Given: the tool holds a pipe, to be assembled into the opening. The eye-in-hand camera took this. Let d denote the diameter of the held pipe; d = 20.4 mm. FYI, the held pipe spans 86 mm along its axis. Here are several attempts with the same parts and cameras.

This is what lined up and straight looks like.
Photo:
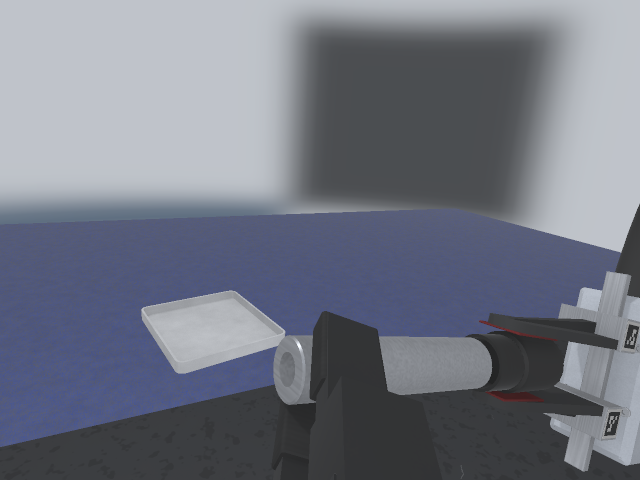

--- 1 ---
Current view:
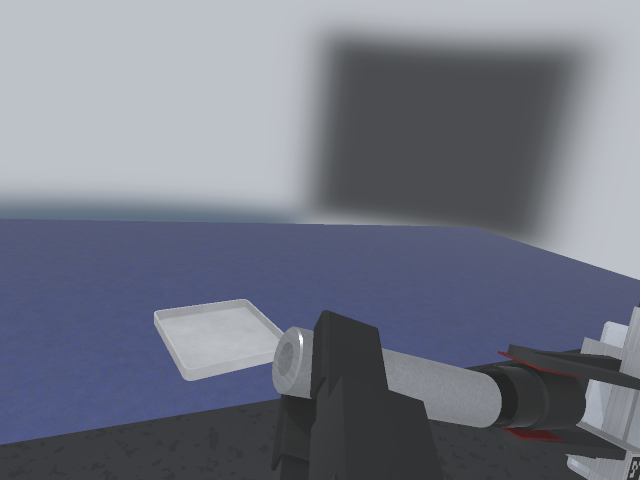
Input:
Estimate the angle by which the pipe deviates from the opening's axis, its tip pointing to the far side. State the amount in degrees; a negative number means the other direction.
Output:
-2
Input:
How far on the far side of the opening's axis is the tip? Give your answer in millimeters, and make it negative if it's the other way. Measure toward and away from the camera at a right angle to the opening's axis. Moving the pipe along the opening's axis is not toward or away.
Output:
1.4
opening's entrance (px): x=494, y=395

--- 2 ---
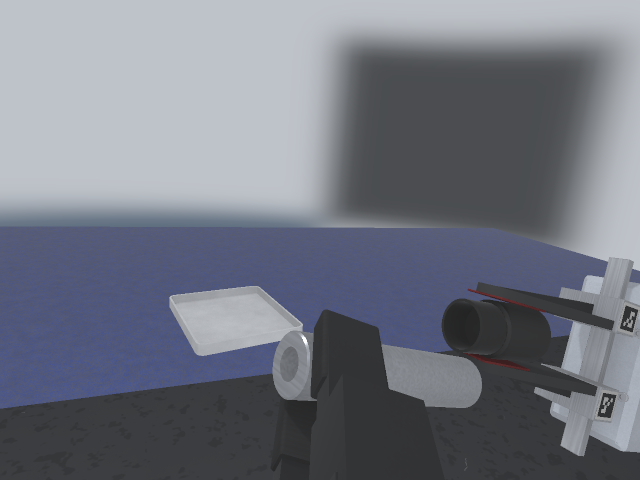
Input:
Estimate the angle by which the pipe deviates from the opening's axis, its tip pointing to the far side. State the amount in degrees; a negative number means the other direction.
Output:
8
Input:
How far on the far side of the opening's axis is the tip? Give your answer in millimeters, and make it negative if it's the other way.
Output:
-1.2
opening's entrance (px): x=461, y=325
